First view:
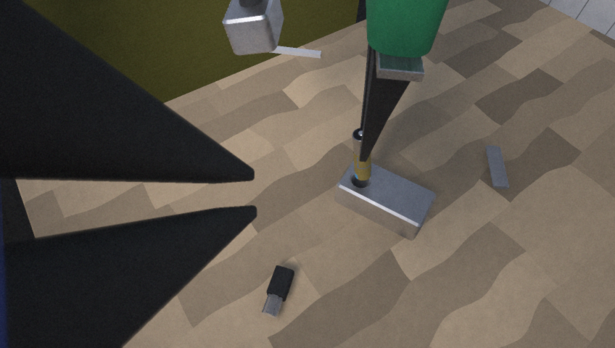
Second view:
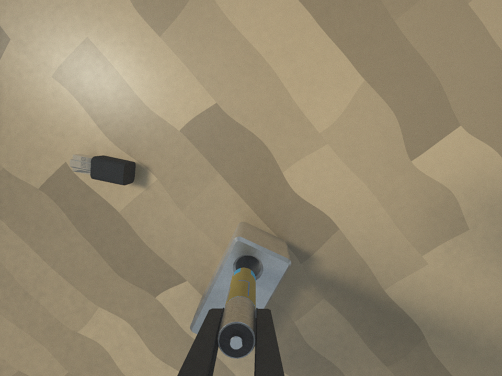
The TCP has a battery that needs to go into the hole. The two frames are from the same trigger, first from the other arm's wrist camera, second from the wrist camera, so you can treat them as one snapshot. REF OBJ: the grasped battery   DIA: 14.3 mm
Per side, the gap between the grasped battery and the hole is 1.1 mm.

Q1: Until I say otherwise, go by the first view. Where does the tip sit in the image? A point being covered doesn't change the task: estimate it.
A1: (362, 174)

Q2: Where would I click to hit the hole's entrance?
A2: (360, 179)

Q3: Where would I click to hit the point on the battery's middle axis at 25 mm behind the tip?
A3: (362, 155)

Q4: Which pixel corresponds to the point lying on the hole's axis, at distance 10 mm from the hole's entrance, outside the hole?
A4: (362, 172)

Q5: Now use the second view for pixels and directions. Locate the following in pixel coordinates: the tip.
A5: (243, 279)

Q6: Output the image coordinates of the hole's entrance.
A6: (248, 268)

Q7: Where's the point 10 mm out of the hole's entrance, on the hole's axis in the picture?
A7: (246, 278)

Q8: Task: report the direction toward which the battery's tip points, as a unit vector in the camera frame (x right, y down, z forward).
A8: [0.00, -0.04, 1.00]

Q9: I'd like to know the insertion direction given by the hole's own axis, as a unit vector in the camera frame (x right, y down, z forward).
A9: [0.04, -0.21, 0.98]

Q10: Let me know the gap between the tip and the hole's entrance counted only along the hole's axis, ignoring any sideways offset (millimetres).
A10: 10.4

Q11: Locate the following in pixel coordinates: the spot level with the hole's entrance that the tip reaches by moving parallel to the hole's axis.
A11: (245, 269)

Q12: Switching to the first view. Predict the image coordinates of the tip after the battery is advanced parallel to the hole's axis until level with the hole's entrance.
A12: (361, 181)

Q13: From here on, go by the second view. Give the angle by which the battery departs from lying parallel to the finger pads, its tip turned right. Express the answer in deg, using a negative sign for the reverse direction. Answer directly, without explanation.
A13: -1

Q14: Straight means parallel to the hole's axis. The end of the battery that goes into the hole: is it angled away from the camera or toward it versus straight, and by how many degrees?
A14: Away from the camera, 10°

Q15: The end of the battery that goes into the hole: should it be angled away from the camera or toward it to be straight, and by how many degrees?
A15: Toward the camera, 10°

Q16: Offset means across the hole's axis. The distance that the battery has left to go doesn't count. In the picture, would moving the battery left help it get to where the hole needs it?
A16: No

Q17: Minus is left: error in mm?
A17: -1.7 mm

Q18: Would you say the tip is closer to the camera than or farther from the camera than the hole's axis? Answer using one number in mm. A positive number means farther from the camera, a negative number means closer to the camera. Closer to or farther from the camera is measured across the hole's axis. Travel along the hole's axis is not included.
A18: 0.7

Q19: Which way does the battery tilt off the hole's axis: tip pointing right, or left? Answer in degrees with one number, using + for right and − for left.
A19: -1

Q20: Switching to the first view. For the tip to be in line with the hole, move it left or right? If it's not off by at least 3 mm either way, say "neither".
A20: neither

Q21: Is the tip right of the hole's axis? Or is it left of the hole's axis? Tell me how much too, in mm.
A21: 0.8 mm right
